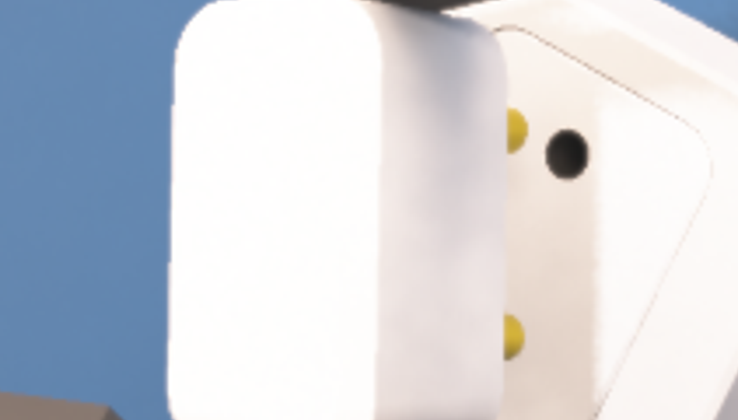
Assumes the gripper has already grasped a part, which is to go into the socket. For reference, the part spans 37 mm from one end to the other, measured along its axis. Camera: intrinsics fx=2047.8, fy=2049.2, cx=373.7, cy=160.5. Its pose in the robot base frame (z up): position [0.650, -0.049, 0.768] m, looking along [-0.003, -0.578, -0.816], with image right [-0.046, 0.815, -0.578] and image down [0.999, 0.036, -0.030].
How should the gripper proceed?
Twist the part 28 degrees clockwise, as seen from its tail end. Move the part 1.0 mm down in the image and 0.7 mm away from the camera. Then slide it straight in.
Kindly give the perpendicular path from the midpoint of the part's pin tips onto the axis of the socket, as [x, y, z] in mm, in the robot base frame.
[1.0, -0.6, 0.0]
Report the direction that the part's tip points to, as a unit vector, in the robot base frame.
[0.01, 0.01, -1.00]
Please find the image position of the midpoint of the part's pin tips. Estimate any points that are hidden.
(509, 233)
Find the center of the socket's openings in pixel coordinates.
(525, 244)
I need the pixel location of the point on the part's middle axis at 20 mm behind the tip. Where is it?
(384, 231)
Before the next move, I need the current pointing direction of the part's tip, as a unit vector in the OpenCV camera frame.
[0.58, 0.04, 0.81]
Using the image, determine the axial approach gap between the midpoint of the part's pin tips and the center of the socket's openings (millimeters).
3.9 mm
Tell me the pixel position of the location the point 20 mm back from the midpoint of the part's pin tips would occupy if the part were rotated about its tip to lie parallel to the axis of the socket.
(385, 233)
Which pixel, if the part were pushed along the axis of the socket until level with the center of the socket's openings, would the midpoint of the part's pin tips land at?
(531, 233)
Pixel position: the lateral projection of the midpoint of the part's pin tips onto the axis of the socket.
(503, 244)
